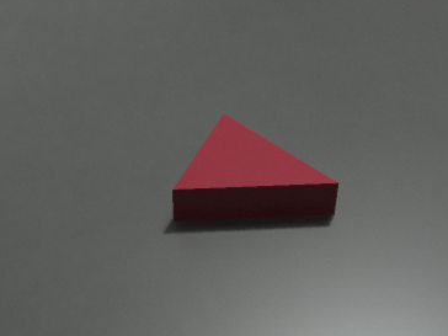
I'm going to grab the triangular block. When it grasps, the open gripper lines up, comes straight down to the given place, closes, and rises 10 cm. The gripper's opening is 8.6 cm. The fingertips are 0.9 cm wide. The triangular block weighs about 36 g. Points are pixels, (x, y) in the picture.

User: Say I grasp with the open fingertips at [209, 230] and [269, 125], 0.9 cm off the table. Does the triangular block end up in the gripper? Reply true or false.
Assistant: true
